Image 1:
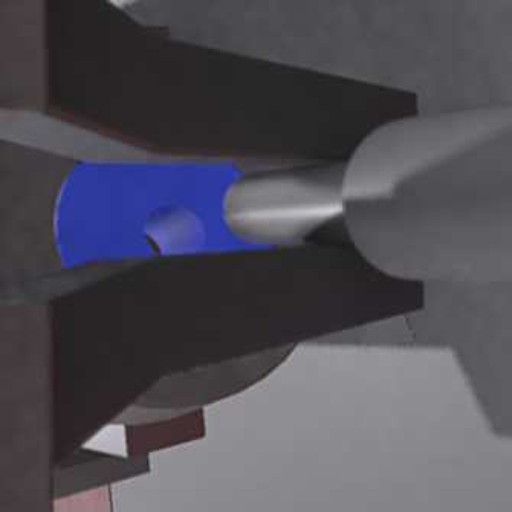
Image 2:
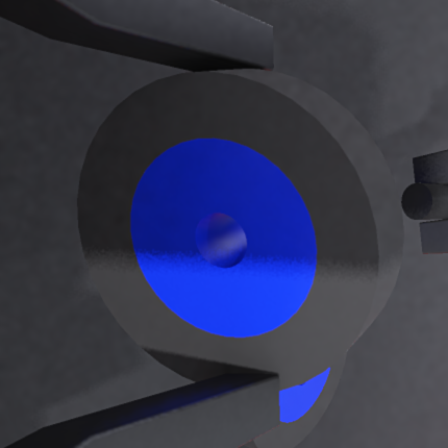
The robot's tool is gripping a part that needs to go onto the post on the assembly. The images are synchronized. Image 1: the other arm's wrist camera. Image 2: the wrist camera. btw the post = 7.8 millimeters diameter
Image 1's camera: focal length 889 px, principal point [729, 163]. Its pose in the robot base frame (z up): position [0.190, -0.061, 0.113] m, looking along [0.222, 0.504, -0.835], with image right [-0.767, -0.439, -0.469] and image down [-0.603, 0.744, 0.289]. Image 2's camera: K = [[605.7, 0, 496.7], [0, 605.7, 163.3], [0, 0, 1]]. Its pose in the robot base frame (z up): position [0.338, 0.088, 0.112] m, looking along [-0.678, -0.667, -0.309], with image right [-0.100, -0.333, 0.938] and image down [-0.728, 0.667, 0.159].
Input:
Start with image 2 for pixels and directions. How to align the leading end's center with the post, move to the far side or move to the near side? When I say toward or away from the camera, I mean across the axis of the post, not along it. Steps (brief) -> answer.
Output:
Image 2: leading end at [263, 219], post at [416, 201]
Image 1: leading end at [175, 233], post at [261, 207]
Let g be the gap along the axis, d the offset away from image 2's camera, and s the offset downward in image 2
s ≈ 3.2 mm
In image 2 it looks 24.0 mm out along the axis: 0.55 g + 0.83 d - 0.02 s = 24.0
In image 1 it looks 10.7 mm out along the axis: 0.4 g - 0.91 d - 0.09 s = 10.7
Solving: g = 37.3 mm, d = 4.3 mm
Answer: near side
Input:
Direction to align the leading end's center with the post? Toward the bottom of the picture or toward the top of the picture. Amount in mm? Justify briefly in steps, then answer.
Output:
Leading end at [263, 219], post at [416, 201]
Gap along the axis ≈ 37.4 mm
Pushed straight on, it lands at [399, 216]
Its miss has a component of 15.3 px toward the bottom of the picture
Scale that way ≈ 4.72 px/mm
Offset = 15.3 / 4.72 = 3.2 mm
Answer: 3.2 mm up
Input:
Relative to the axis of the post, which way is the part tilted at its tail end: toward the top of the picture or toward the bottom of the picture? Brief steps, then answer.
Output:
Leading end at [263, 219]
10 mm back along its center line: [223, 239]
If it were straight, that would be at [208, 221]
The difference has a component of 18.3 px toward the bottom of the picture
At about 7.02 px/mm, that's 18.3 / 7.02 = 2.6 mm
Its tail end leans asin(2.6 / 10) = 15° that way, so its leading end points toward the top of the picture
Answer: down
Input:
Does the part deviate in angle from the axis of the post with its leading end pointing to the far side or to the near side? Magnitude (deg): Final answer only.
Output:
14° to the far side
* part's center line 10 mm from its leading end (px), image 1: [134, 254]
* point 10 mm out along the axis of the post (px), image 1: [222, 209]
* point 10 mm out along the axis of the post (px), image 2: [388, 200]
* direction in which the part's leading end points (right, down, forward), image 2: [0.20, -0.19, 0.96]
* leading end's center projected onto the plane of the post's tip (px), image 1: [305, 230]
